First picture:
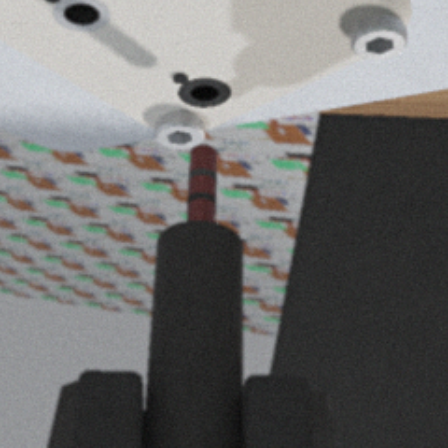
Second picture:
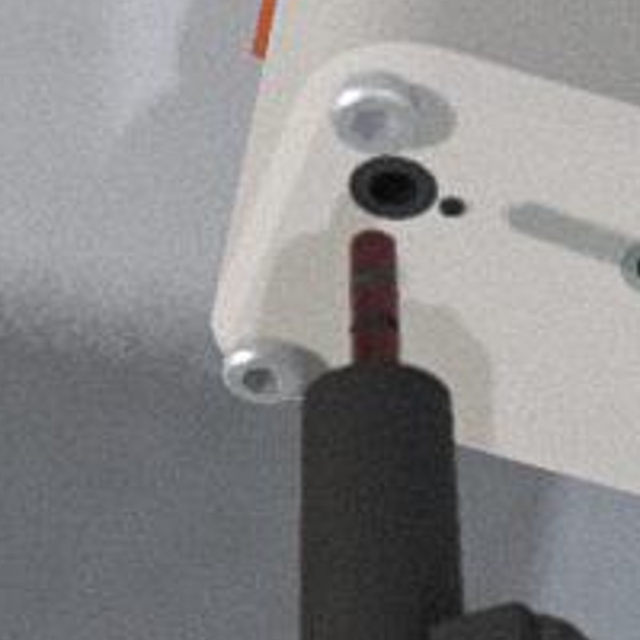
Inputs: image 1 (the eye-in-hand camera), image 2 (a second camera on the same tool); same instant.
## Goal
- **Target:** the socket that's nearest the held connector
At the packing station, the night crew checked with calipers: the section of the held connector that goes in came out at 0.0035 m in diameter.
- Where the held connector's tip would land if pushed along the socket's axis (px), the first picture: [202, 101]
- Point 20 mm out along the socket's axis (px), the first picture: [207, 236]
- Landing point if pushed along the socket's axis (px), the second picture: [381, 169]
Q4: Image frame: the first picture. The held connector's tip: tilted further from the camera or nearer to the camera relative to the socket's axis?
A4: Further
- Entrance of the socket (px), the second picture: [393, 188]
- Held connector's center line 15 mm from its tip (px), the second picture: [377, 417]
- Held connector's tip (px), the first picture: [203, 149]
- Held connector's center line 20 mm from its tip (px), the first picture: [198, 291]
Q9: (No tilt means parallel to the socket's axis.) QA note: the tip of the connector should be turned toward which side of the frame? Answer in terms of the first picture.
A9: Left
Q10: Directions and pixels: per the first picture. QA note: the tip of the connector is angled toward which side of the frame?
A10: Right
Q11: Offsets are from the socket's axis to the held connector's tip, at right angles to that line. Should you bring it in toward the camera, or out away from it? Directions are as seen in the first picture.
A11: In toward the camera
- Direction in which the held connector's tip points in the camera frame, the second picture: [0.00, -0.70, 0.72]
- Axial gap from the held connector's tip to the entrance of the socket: 7.2 mm
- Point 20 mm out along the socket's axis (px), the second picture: [368, 397]
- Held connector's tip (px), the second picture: [372, 239]
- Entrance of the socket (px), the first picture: [204, 92]
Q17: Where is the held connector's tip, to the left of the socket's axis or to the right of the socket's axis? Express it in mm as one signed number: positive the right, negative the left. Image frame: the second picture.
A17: -1.0
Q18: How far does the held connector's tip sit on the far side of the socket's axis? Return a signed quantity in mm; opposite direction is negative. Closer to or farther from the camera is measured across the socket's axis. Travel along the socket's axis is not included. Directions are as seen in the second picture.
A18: -1.8
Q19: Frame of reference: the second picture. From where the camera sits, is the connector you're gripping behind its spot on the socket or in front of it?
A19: In front
